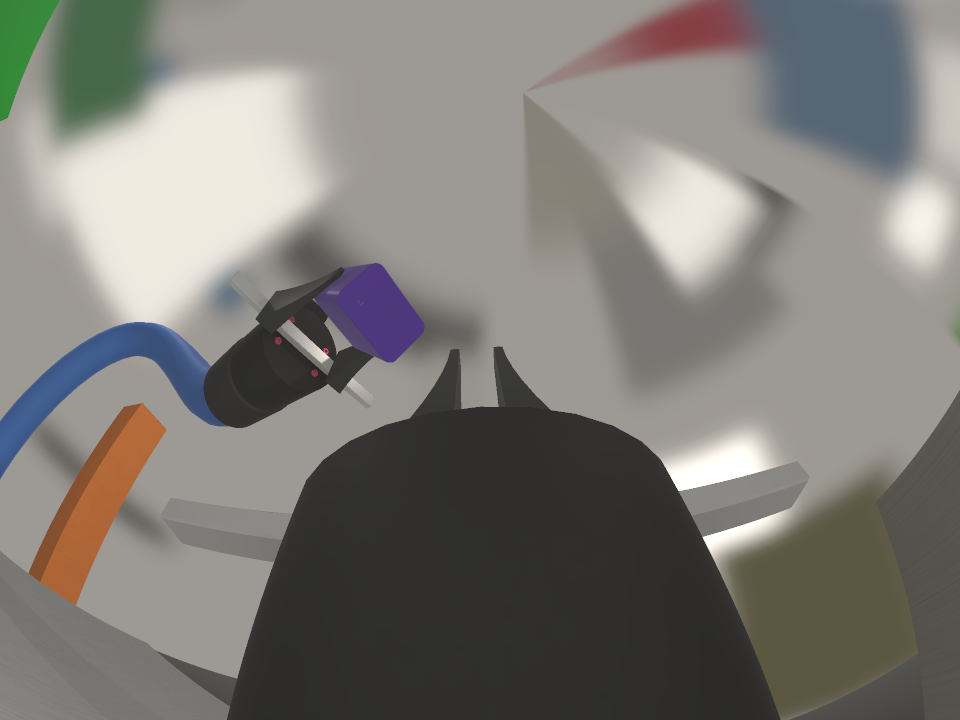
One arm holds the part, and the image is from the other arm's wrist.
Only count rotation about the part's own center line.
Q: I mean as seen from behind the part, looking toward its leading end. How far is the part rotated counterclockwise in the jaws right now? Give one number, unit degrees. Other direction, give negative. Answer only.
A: 6
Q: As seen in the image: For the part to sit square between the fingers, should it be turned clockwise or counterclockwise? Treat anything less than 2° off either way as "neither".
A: Counterclockwise
